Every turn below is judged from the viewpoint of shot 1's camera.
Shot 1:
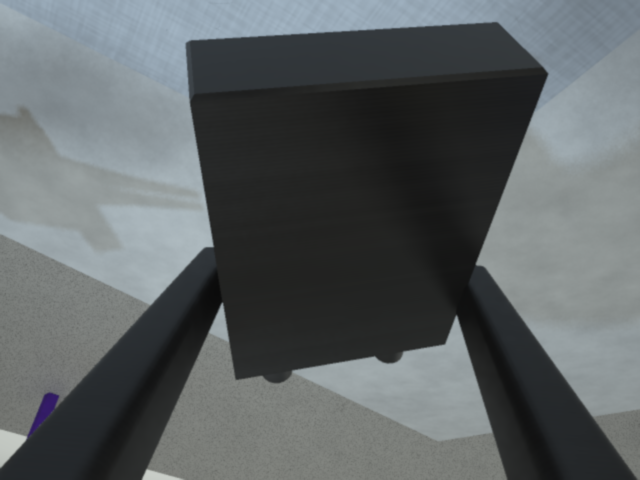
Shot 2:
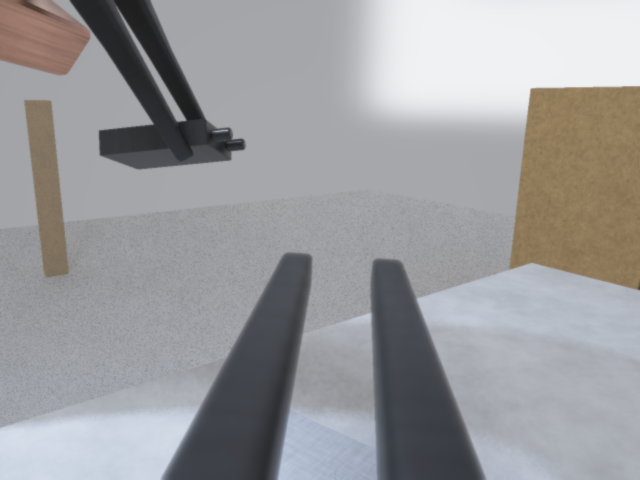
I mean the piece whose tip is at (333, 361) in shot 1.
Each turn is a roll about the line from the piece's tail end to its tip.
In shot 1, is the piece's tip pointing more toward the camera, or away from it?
away

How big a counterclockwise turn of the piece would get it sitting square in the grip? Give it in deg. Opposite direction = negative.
-17

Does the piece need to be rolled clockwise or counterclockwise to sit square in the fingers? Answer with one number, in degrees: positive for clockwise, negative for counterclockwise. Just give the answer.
17
